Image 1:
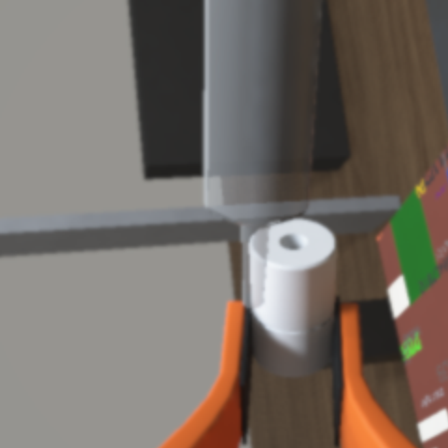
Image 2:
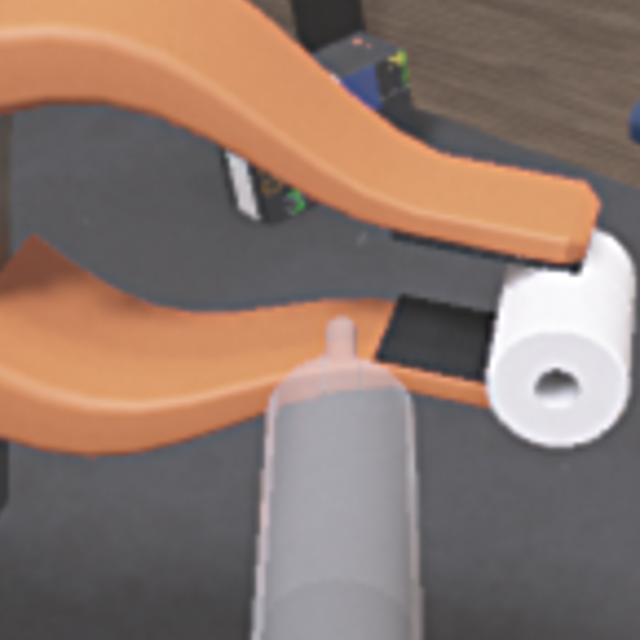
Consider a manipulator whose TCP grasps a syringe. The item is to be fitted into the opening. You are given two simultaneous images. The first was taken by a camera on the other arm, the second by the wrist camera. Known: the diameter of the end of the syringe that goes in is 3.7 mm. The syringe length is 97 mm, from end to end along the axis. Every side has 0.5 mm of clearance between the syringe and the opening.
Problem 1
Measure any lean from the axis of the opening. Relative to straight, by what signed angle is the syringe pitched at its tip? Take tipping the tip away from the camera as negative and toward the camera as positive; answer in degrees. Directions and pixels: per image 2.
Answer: +2°
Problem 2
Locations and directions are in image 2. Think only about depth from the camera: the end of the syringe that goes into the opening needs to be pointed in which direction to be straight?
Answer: Away from the camera
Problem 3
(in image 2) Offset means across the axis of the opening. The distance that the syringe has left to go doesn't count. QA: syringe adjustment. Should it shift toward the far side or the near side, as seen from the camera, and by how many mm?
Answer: Far side, 4 mm
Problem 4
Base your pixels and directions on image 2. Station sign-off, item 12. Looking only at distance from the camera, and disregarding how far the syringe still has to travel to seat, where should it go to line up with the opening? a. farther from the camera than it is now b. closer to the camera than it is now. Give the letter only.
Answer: a
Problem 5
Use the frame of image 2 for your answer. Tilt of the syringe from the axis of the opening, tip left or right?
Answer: left
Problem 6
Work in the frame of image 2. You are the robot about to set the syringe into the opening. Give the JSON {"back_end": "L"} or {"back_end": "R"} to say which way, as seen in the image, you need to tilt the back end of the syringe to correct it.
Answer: {"back_end": "L"}
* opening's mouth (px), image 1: (293, 241)
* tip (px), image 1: (253, 303)
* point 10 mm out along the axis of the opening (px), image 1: (293, 189)
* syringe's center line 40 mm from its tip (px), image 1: (263, 9)
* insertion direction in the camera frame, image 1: [0.00, 0.83, 0.56]
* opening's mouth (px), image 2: (557, 388)
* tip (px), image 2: (341, 330)
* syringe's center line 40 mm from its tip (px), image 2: (338, 587)
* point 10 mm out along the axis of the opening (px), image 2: (551, 439)
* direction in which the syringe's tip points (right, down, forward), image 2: [0.02, -0.61, 0.79]
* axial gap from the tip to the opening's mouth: 5 mm
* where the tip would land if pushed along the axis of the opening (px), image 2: (349, 306)
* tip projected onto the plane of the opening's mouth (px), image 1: (253, 330)
